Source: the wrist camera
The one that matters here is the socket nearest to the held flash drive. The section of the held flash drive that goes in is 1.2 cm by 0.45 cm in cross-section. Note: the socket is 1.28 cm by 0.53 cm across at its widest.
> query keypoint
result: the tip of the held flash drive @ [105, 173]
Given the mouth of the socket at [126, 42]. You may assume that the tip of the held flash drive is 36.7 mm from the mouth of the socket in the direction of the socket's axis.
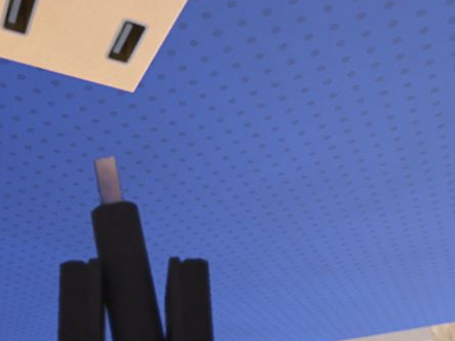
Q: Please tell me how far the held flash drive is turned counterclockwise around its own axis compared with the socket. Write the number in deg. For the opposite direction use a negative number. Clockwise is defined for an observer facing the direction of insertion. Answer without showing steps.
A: 22

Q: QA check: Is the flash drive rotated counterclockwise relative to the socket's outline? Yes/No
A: Yes

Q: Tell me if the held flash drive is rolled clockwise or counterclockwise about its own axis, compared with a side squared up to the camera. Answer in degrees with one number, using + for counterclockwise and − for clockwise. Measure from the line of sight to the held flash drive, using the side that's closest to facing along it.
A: -3

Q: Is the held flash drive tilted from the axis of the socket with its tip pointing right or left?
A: left

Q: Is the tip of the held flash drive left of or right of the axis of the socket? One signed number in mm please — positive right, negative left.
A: -4.9

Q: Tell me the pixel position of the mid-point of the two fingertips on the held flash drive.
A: [134, 280]

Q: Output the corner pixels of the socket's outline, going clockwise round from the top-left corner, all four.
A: [125, 19], [146, 26], [126, 63], [107, 57]

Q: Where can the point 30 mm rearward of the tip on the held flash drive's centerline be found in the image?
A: [130, 301]

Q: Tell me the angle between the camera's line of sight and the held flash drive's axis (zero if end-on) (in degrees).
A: 57°

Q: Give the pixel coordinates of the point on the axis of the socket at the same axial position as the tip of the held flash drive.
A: [128, 173]

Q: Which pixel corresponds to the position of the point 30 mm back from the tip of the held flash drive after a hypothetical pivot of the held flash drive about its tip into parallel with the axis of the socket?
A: [106, 303]

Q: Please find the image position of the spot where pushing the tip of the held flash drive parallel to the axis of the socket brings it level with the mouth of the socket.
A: [105, 41]
